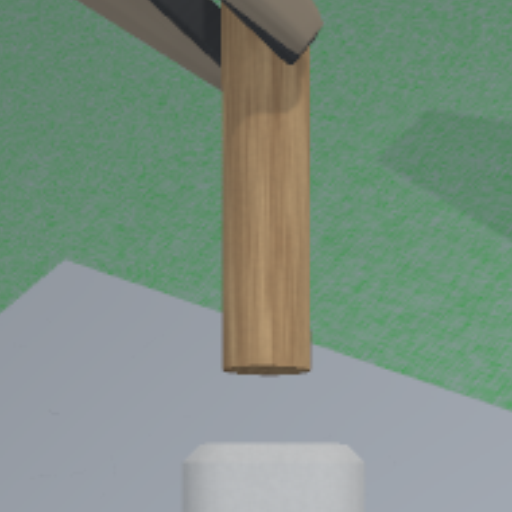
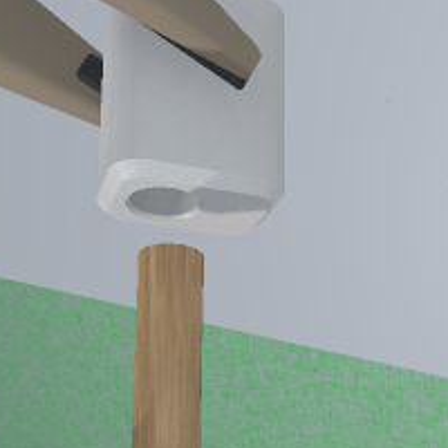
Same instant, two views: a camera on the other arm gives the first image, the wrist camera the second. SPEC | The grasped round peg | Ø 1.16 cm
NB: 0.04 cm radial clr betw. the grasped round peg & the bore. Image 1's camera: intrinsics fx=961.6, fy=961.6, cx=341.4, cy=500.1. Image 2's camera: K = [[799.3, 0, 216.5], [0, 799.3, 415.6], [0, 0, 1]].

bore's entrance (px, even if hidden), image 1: (274, 445)
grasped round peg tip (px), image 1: (266, 370)
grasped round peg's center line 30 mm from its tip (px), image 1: (266, 141)
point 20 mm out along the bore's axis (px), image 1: (274, 292)
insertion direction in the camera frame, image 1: [0.00, 1.00, 0.02]
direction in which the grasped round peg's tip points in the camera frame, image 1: [0.00, 1.00, 0.02]
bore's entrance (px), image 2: (163, 204)
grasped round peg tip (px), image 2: (171, 256)
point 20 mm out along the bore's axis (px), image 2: (160, 311)
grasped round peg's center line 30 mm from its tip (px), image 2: (166, 422)
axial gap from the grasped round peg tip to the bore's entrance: 10.0 mm
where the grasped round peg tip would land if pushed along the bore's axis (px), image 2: (172, 203)
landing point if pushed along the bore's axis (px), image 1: (266, 446)
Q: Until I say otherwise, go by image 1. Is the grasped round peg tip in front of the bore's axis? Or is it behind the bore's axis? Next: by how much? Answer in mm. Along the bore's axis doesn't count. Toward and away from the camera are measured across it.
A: behind, 1.4 mm
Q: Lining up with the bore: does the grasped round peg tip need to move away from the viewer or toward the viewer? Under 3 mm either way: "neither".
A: neither
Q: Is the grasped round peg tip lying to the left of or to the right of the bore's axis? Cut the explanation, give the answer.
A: left
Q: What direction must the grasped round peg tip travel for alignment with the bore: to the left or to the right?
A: right
